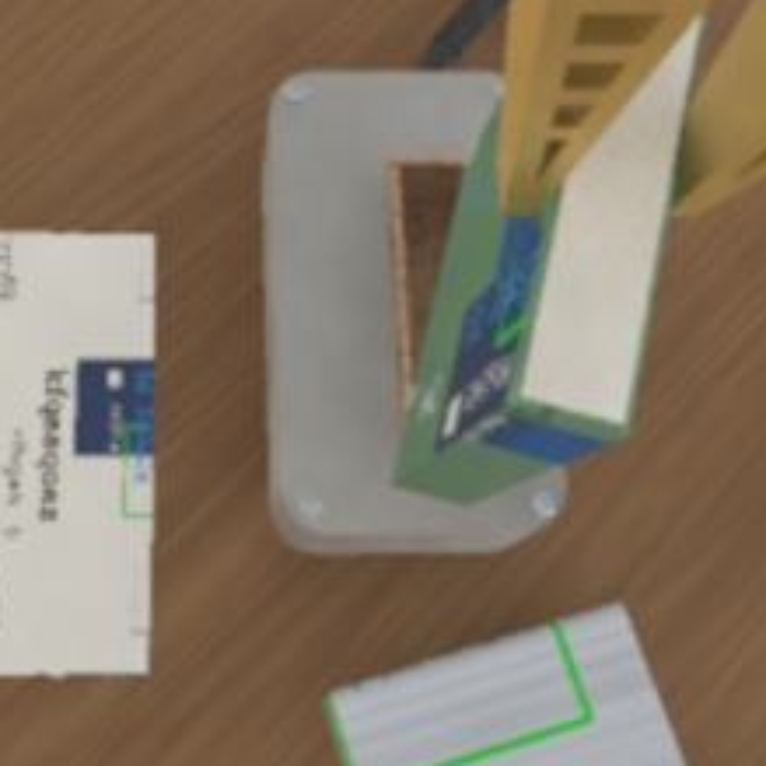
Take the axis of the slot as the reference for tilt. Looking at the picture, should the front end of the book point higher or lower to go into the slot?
lower
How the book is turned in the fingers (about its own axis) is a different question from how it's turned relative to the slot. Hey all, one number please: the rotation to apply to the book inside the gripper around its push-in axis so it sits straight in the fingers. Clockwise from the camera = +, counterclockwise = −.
-16°
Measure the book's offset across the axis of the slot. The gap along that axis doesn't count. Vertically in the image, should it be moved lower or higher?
Higher
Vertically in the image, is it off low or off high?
Low
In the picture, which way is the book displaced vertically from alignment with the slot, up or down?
Down
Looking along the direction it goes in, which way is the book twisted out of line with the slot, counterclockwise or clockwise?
It's twisted 16° clockwise out of line.
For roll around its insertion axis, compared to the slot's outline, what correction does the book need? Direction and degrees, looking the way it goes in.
Counterclockwise 16°
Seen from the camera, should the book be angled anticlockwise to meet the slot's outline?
Yes
